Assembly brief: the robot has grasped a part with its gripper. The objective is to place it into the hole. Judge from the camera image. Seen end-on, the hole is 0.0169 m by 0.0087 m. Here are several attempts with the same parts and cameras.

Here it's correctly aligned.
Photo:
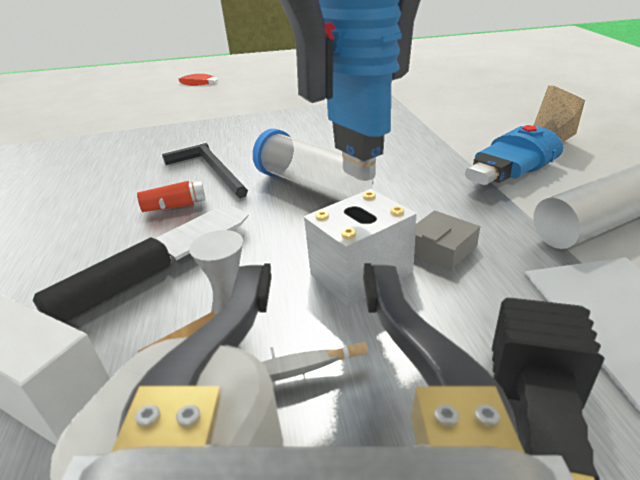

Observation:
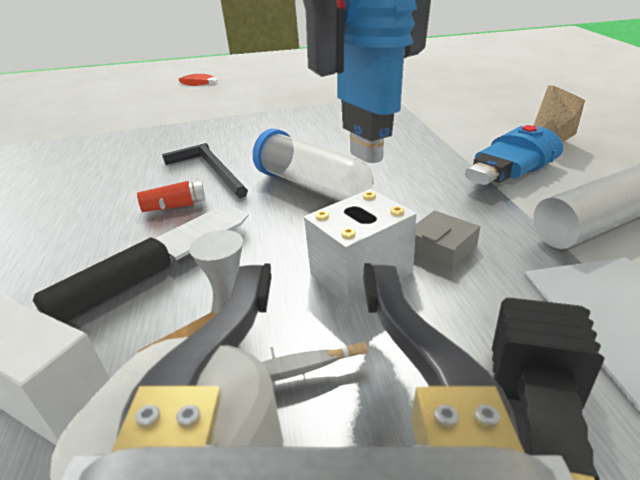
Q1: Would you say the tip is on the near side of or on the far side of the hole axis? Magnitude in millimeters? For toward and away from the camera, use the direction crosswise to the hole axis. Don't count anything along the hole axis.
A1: 2.1 mm to the near side

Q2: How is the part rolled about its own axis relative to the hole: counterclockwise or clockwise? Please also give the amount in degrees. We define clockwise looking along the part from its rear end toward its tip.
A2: 4 degrees clockwise

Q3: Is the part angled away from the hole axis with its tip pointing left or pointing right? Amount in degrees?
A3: 2 degrees left

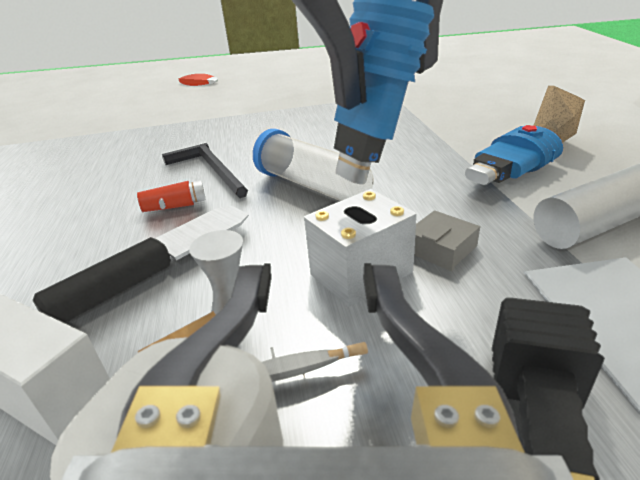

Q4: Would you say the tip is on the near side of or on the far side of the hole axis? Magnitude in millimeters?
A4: 3.7 mm to the far side

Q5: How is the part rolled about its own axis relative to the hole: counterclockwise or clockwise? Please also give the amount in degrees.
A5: 0 degrees

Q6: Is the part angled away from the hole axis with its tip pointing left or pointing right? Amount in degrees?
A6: 15 degrees left

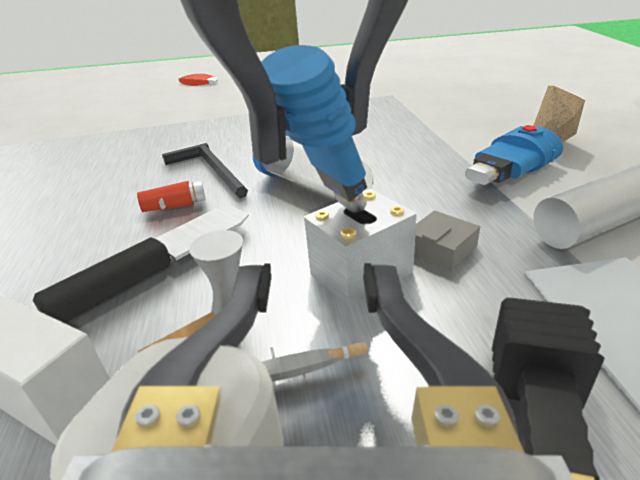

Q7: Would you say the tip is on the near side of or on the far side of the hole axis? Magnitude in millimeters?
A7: 4.1 mm to the far side

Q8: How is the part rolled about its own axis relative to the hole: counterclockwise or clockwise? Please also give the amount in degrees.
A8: 1 degree clockwise

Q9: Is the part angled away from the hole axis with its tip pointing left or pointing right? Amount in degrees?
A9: 16 degrees right

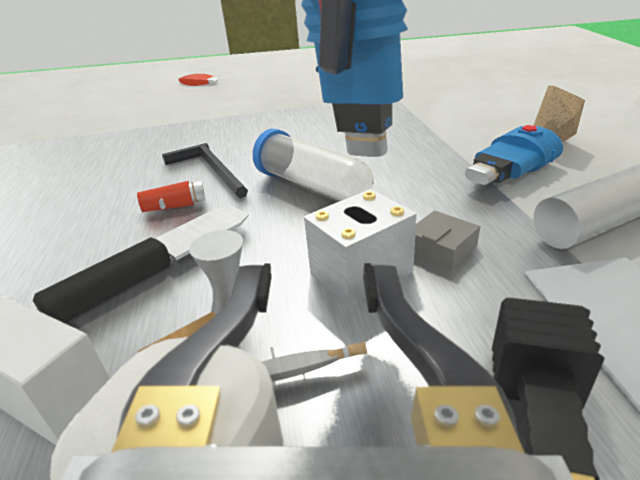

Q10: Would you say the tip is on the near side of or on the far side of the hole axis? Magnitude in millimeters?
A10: 3.5 mm to the near side

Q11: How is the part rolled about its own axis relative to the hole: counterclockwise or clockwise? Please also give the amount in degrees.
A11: 24 degrees counterclockwise

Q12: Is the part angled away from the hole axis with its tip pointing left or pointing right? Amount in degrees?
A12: 5 degrees right
